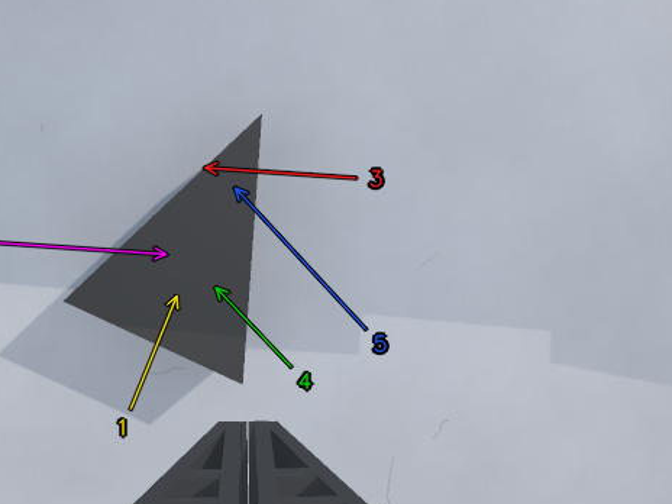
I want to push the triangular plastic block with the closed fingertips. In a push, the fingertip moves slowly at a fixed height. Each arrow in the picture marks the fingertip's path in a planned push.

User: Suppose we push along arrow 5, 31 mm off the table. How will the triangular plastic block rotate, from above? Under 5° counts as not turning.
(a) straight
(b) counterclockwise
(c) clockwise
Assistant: b
